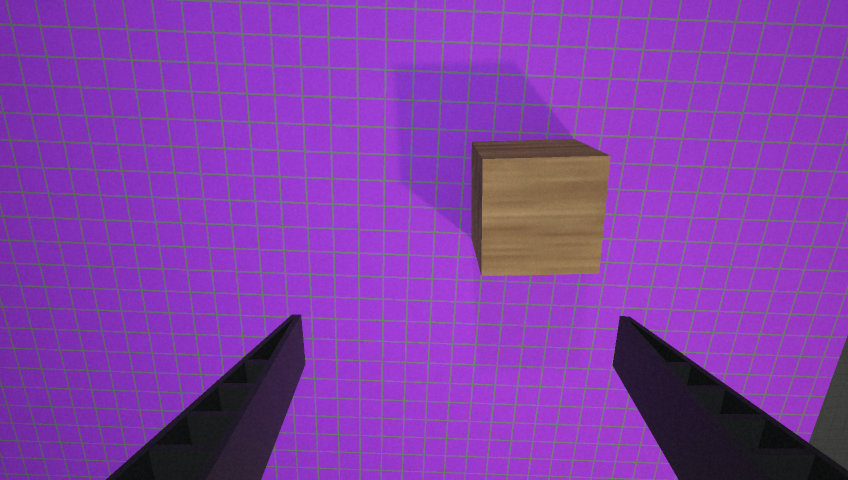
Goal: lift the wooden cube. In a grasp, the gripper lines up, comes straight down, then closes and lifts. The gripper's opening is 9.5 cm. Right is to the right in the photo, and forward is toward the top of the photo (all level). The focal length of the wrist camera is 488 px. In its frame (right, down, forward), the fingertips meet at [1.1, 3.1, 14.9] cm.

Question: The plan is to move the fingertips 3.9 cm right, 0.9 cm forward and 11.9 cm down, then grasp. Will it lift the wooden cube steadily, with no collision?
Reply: Yes.
